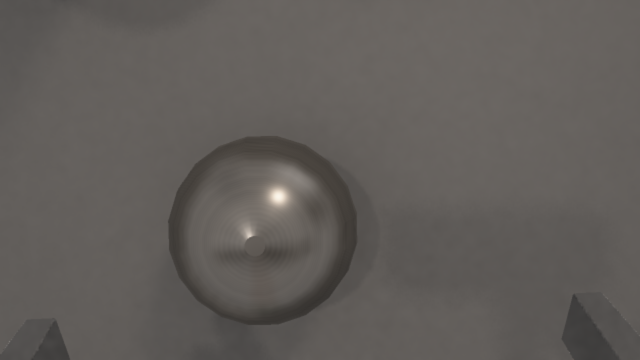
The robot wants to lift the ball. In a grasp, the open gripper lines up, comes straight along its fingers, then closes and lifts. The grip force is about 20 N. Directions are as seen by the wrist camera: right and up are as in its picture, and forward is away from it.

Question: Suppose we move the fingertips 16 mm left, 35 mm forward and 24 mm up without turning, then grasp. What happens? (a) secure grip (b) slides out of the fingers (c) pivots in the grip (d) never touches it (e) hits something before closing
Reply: a
